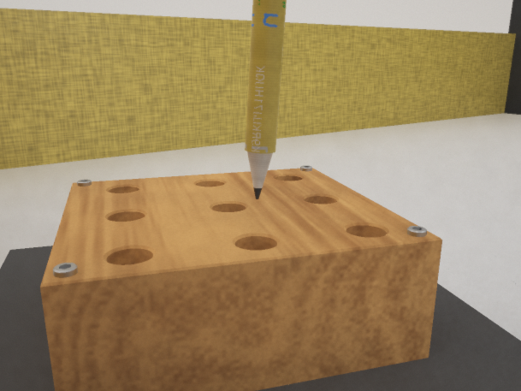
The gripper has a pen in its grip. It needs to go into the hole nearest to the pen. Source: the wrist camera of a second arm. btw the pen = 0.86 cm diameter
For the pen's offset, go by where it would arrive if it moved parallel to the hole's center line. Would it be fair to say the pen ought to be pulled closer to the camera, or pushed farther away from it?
pushed

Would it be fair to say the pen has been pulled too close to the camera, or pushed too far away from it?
pulled

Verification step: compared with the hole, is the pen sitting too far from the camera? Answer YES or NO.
NO

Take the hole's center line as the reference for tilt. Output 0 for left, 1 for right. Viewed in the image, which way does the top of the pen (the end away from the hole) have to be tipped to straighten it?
0
